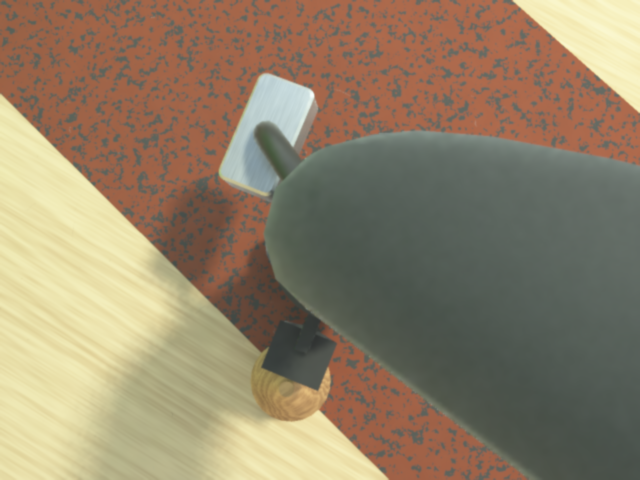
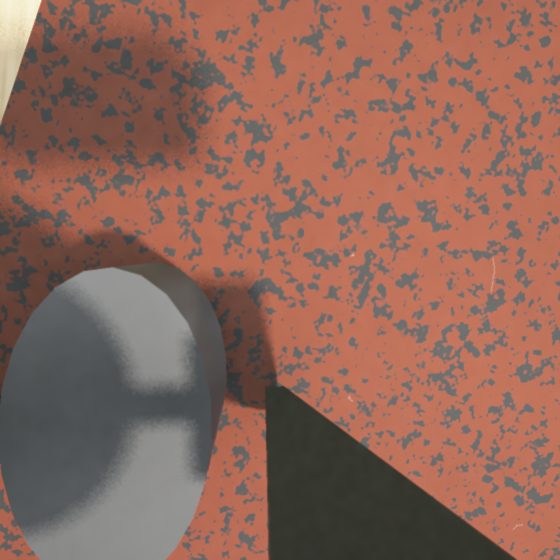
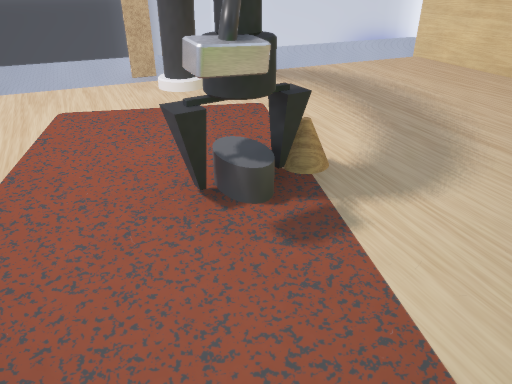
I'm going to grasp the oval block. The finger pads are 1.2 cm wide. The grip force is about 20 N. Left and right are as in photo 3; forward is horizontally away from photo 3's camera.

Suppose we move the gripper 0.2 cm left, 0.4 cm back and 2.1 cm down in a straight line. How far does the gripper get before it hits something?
About 0.6 cm
